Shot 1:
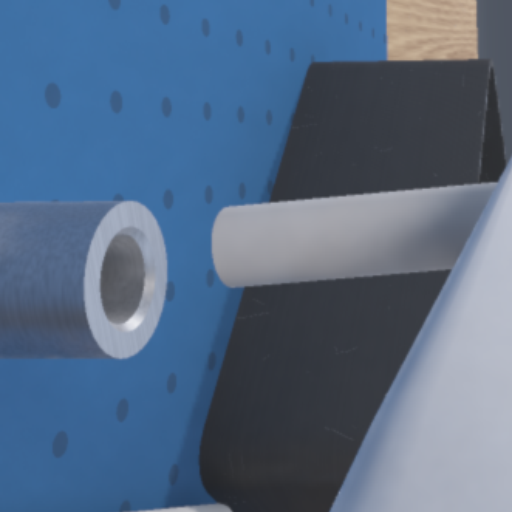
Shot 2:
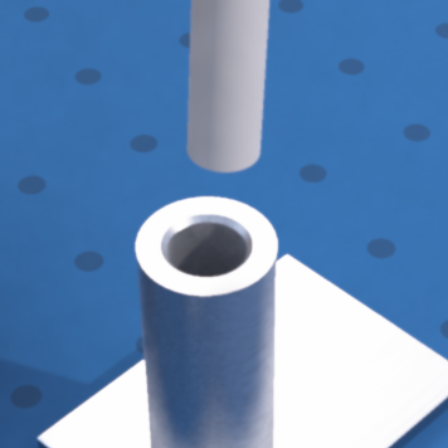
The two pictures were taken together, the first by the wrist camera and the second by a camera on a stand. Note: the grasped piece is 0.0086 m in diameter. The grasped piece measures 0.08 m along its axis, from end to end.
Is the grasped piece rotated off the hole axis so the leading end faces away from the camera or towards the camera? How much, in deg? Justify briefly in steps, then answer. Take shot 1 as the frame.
Leading end at x=231, y=247
20 mm back along its center line: x=414, y=230
If it were straight, that would be at x=416, y=245
The difference has a component of 2.0 px towards the camera
At about 1.95 px/mm, that's 2.0 / 1.95 = 1.0 mm
Its rear end leans asin(1.0 / 20) = 3° that way, so its leading end points away from the camera
Final answer: away, 3 degrees

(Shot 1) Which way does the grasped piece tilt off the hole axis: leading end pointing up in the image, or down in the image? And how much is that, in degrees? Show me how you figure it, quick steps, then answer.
Leading end at x=231, y=247
20 mm back along its center line: x=414, y=230
If it were straight, that would be at x=416, y=245
The difference has a component of 14.2 px up in the image
At about 9.49 px/mm, that's 14.2 / 9.49 = 1.5 mm
Its rear end leans asin(1.5 / 20) = 4° that way, so its leading end points down in the image
Final answer: down, 4 degrees

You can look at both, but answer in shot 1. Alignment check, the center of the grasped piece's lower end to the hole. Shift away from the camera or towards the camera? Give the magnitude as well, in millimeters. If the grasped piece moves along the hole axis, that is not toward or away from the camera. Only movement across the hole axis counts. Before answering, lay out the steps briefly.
Shot 1: leading end at x=231, y=247, hole at x=129, y=278
Shot 2: leading end at x=223, y=150, hole at x=206, y=245
Let g be the gap along the axis, d the offset away from shot 1's camera, and s the offset downward in shot 1
s ≈ -3.3 mm
In shot 1 it looks 9.6 mm out along the axis: 0.88 g + 0.47 d + 0.01 s = 9.6
In shot 2 it looks 11.1 mm out along the axis: 0.72 g - 0.65 d - 0.25 s = 11.1
Solving: g = 12.2 mm, d = -2.3 mm
Final answer: away, 2.3 mm
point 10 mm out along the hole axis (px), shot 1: x=219, y=278
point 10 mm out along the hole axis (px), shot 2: x=205, y=183
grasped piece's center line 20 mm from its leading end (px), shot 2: x=230, y=3
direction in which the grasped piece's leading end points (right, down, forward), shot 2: [-0.07, 0.73, 0.68]
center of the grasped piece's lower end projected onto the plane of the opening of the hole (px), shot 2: x=224, y=225
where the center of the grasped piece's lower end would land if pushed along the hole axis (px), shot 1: x=119, y=248

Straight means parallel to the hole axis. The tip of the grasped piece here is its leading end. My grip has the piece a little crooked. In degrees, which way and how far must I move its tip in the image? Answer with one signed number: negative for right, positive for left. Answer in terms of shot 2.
-3°

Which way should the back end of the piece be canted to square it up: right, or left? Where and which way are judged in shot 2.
It should be canted left.
